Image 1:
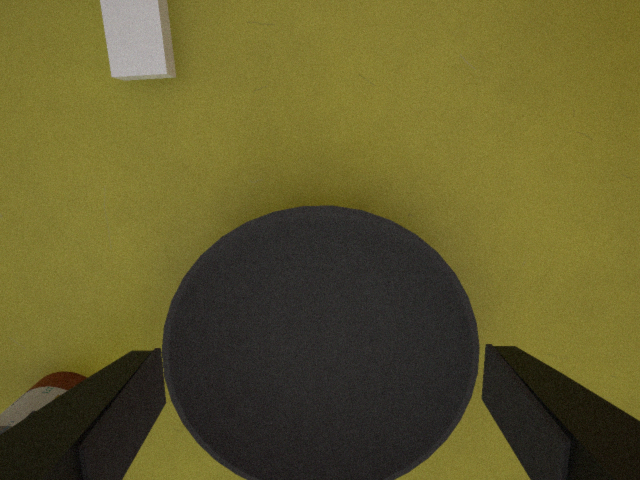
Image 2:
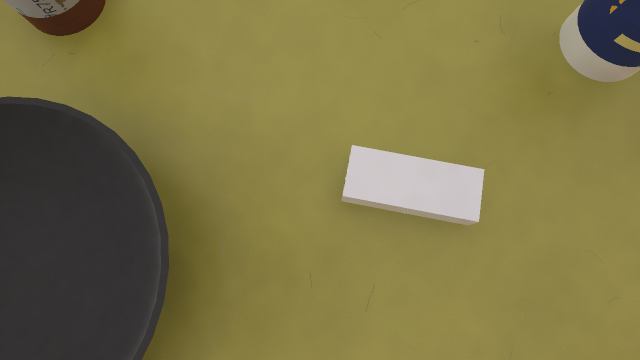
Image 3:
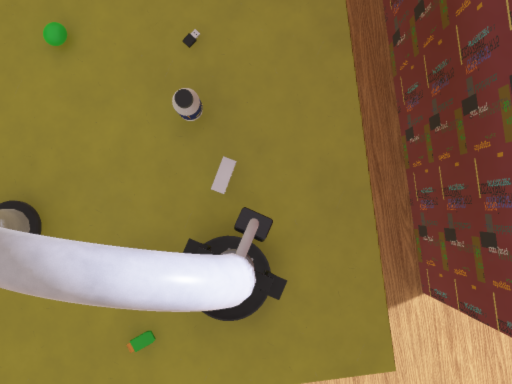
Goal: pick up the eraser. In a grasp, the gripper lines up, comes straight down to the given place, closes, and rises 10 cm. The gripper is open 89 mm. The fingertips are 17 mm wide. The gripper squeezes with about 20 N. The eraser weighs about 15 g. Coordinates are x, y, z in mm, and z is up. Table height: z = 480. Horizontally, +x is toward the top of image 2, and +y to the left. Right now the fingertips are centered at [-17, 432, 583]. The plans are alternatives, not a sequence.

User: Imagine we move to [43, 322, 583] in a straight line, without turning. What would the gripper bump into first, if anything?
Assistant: Nothing

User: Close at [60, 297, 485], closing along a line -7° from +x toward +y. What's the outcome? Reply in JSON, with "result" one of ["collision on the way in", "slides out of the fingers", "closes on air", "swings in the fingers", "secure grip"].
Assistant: {"result": "secure grip"}

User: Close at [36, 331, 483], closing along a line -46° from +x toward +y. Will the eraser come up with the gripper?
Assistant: No
